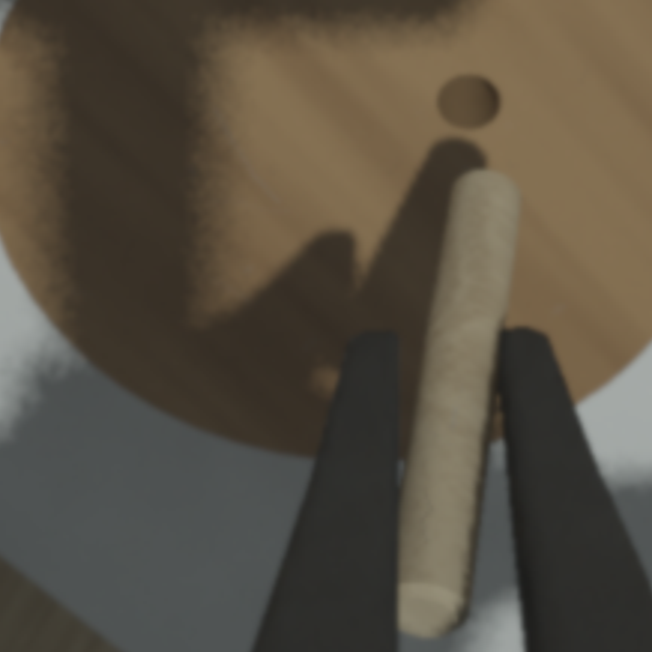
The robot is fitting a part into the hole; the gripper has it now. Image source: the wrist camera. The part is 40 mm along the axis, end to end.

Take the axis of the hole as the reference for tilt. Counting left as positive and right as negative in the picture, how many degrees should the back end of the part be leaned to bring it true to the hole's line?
-6.3°

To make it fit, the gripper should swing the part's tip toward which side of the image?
Left

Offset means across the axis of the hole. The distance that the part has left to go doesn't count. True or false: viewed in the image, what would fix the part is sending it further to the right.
False

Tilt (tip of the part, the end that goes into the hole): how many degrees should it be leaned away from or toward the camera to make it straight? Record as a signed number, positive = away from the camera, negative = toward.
10.6°

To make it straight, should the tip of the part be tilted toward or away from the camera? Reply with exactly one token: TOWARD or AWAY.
AWAY
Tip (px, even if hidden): (487, 190)
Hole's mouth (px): (468, 102)
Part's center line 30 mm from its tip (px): (442, 489)
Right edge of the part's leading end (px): (514, 192)
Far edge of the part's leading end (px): (487, 209)
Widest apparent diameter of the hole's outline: 65 px
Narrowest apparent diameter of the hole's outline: 56 px
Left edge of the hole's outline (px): (436, 102)
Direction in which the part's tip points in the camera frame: [0.13, -0.61, 0.78]
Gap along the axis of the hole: 16.0 mm
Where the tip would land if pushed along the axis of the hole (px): (486, 96)
